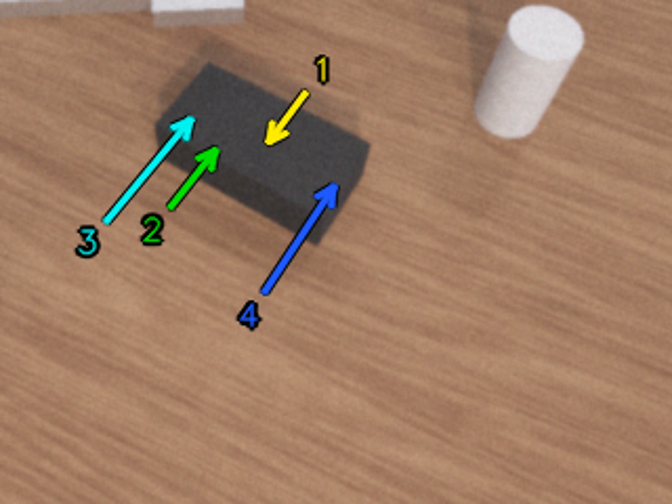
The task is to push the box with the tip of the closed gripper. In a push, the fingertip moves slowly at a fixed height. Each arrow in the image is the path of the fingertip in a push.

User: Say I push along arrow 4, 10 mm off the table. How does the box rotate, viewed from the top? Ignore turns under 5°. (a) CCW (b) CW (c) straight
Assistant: a

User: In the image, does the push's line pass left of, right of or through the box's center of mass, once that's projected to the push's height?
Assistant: Right of it
